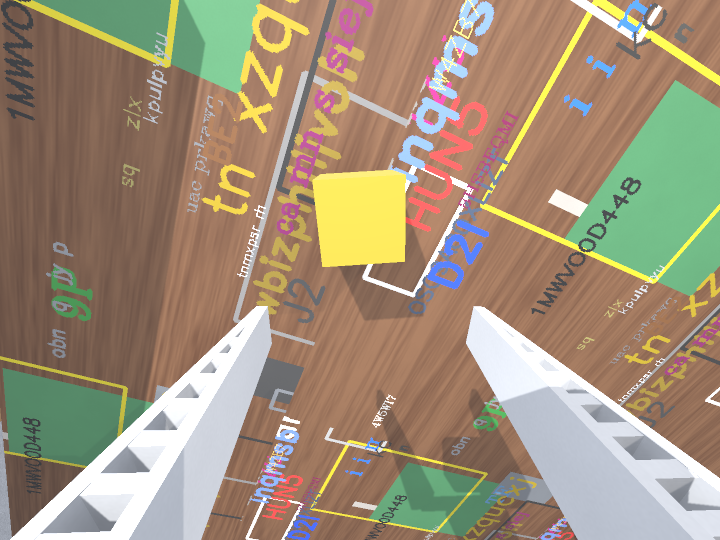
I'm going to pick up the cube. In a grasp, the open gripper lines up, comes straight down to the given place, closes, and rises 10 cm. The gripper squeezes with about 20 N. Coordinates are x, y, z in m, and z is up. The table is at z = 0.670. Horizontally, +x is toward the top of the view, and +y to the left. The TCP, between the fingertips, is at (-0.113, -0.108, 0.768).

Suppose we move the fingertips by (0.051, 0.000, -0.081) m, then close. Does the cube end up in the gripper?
Yes.
